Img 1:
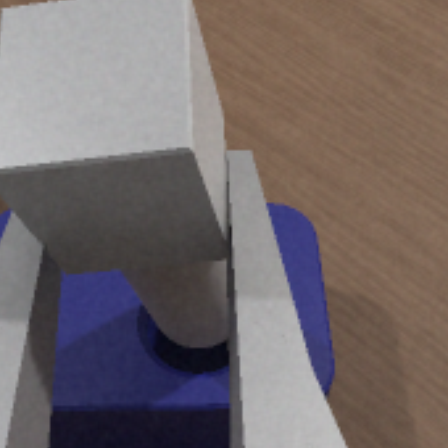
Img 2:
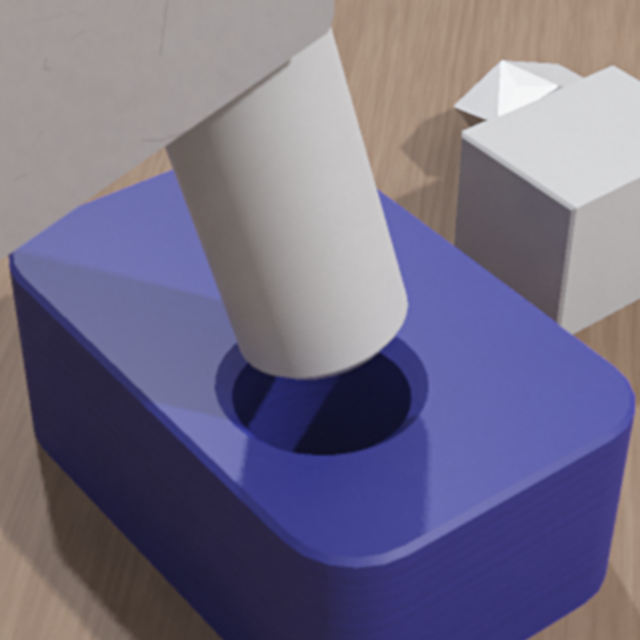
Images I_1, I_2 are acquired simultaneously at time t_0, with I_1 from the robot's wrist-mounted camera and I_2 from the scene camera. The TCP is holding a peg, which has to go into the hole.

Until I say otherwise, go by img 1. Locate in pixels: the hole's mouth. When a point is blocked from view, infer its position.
(197, 321)

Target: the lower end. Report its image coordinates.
(202, 301)

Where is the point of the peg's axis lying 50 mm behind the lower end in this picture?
(150, 196)

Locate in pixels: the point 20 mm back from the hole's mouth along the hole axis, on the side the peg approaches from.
(198, 270)

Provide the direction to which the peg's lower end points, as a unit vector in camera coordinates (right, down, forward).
[0.18, 0.50, 0.85]

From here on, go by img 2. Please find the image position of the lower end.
(326, 333)

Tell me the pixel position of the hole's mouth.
(322, 382)

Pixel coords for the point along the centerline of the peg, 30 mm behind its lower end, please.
(255, 115)

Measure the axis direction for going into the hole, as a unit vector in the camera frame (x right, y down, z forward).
[-0.04, 0.72, 0.69]

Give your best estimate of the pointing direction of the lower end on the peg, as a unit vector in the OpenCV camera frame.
[0.22, 0.72, 0.66]

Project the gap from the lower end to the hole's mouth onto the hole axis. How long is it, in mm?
8 mm

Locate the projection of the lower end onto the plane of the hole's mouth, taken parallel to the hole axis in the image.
(326, 385)

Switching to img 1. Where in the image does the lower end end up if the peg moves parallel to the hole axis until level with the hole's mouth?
(201, 321)

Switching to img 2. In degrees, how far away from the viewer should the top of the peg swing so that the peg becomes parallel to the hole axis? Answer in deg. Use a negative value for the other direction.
-2

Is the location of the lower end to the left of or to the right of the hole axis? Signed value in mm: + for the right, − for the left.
0

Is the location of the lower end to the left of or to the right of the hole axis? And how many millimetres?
0 mm

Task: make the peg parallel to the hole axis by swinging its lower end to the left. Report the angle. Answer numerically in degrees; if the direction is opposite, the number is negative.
15
